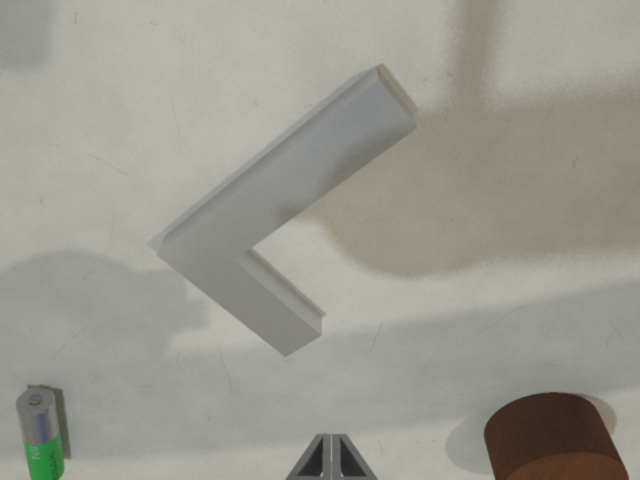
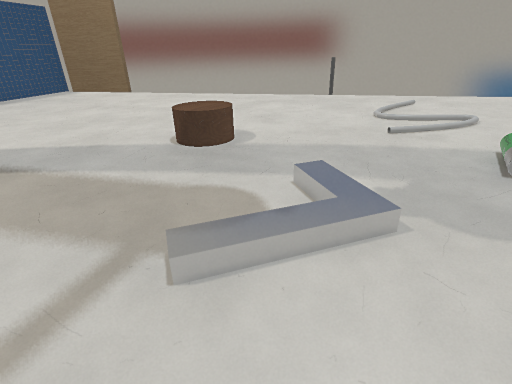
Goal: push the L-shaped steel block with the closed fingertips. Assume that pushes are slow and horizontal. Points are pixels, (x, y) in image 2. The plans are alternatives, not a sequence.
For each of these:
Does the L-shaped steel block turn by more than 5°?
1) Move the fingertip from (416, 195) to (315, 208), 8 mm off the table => No.
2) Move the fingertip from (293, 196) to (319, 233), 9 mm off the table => No.
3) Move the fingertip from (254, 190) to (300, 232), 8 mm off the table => Yes.
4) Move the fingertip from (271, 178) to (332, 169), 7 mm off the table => Yes.
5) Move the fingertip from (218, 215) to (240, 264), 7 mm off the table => Yes.
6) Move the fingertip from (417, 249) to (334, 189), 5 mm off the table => Yes.
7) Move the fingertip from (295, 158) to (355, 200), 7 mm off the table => Yes.
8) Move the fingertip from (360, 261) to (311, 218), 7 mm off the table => No.
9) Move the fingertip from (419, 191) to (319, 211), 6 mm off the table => No.
